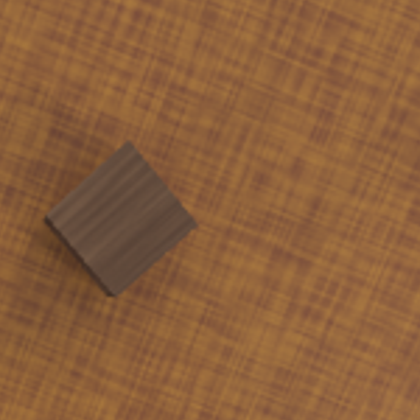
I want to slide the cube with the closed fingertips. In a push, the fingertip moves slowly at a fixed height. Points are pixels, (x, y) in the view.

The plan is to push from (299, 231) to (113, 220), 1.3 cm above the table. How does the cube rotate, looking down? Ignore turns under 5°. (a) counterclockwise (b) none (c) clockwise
b

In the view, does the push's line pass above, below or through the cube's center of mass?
Through it

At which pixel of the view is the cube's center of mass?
(117, 222)
